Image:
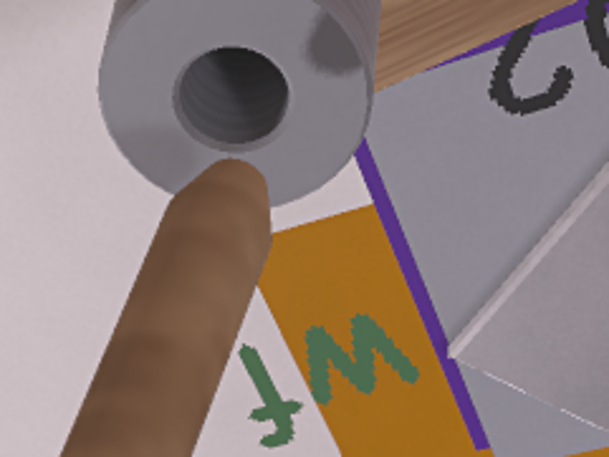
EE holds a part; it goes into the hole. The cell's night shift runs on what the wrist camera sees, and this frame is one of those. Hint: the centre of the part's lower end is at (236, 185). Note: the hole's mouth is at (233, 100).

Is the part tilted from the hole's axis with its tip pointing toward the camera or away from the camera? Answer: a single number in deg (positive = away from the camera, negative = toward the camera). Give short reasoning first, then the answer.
Tip at (236, 185)
20 mm back along its center line: (161, 369)
If it were straight, that would be at (208, 364)
The difference has a component of 14.7 px away from the camera
At about 10.59 px/mm, that's 14.7 / 10.59 = 1.4 mm
Its back end leans asin(1.4 / 20) = 4° that way, so its tip points toward the camera
Answer: -4
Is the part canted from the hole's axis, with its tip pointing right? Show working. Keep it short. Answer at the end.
Tip at (236, 185)
20 mm back along its center line: (161, 369)
If it were straight, that would be at (208, 364)
The difference has a component of 45.8 px left
At about 14.09 px/mm, that's 45.8 / 14.09 = 3.3 mm
Its back end leans asin(3.3 / 20) = 9° that way, so its tip points right
Answer: Yes
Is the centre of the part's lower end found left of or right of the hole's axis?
Right
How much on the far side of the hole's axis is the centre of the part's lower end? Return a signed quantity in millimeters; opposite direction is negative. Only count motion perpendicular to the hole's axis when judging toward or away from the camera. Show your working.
Tip at (236, 185), hole at (233, 100)
Gap along the axis ≈ 8.0 mm
Pushed straight in, it lands at (245, 122)
Its miss has a component of 19.8 px away from the camera
Scale that way ≈ 11.07 px/mm
Offset = 19.8 / 11.07 = 1.8 mm
Answer: +1.8
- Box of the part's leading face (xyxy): [204, 158, 267, 212]
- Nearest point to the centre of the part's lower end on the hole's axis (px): (223, 163)
